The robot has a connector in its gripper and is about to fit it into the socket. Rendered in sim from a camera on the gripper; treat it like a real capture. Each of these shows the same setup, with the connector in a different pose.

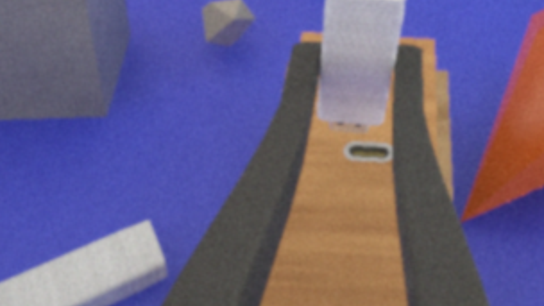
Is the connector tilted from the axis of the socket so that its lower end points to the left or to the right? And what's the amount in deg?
3 degrees left
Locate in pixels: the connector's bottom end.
(348, 127)
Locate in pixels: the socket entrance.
(368, 151)

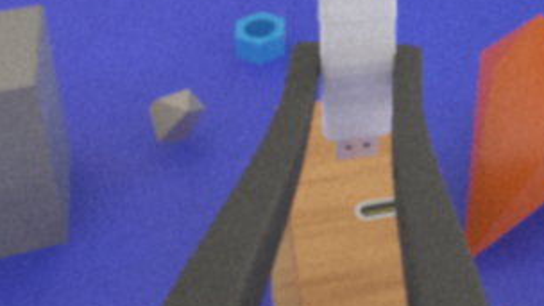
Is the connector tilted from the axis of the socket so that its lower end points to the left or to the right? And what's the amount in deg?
0 degrees
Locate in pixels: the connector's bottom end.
(356, 154)
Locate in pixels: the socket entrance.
(379, 208)
